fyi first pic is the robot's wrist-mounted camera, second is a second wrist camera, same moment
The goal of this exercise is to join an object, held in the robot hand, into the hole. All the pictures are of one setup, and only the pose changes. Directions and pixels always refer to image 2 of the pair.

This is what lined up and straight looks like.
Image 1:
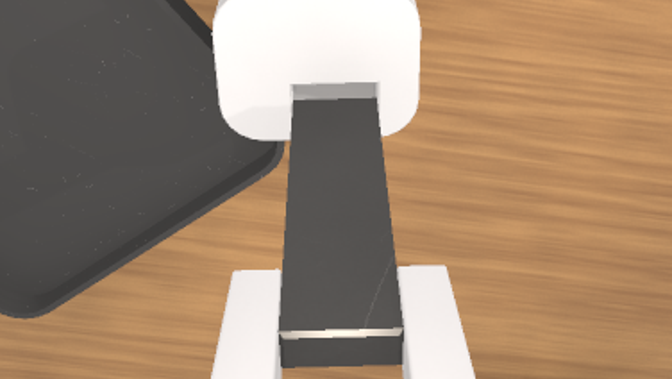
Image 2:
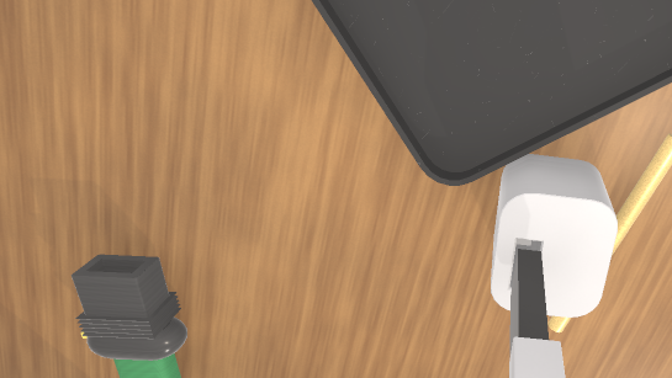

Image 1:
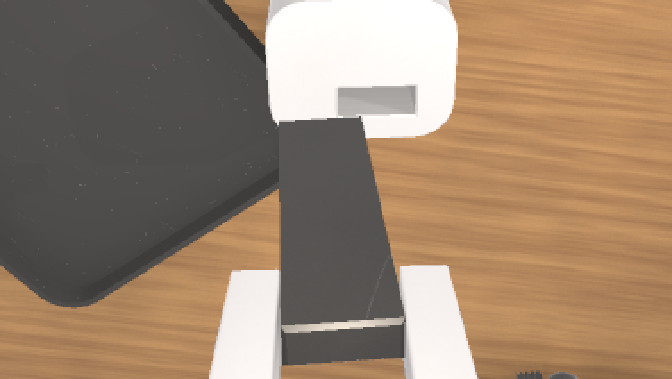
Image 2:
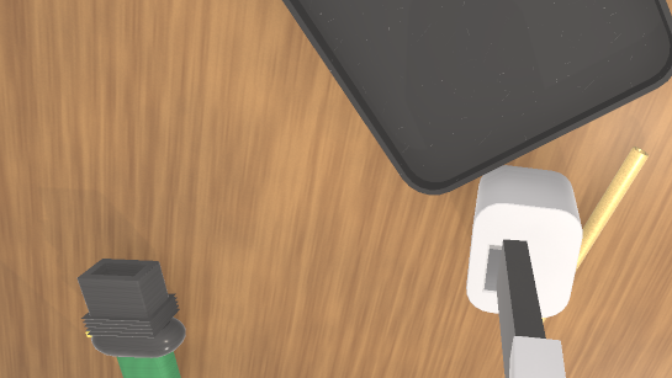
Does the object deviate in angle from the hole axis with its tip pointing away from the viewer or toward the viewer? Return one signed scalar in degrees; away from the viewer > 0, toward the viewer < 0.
-4
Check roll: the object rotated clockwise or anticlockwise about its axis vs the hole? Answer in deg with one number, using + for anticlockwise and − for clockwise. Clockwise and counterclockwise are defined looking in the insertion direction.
0
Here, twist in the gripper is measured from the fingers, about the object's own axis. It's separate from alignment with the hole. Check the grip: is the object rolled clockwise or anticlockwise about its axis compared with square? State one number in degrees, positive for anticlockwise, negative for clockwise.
0

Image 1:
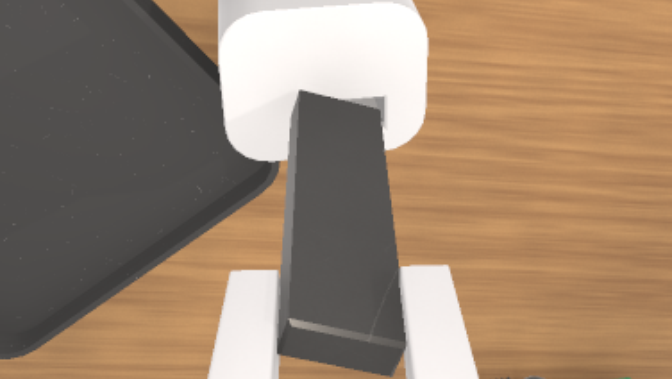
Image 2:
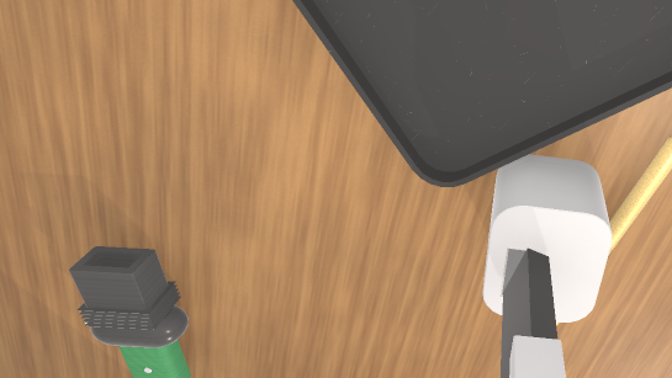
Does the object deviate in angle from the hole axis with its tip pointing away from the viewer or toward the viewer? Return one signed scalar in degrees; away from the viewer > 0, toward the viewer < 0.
+6
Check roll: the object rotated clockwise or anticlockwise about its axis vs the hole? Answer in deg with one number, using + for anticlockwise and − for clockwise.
-18
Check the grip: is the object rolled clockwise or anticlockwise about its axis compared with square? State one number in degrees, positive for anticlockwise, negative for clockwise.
-18
